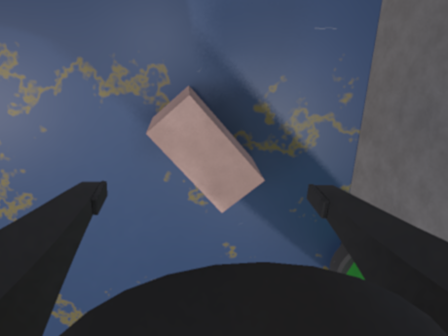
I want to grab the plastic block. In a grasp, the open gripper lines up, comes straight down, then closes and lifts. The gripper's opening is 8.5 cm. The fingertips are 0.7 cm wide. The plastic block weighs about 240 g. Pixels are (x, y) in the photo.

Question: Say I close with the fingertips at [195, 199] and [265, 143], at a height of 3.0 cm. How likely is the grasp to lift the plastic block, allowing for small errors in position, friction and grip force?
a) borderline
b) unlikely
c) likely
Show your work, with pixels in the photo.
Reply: Way in: clear.
The fingers overlap it by 2.9 cm from their tips.
Width at the pads: 4.6 cm
Once gripped, the pads press on it head-on.
Weight: about 240 g
Center of mass: [204, 146], 3.4 cm horizontally from the middle of where it's gripped
The pads can hold that.
Answer: c
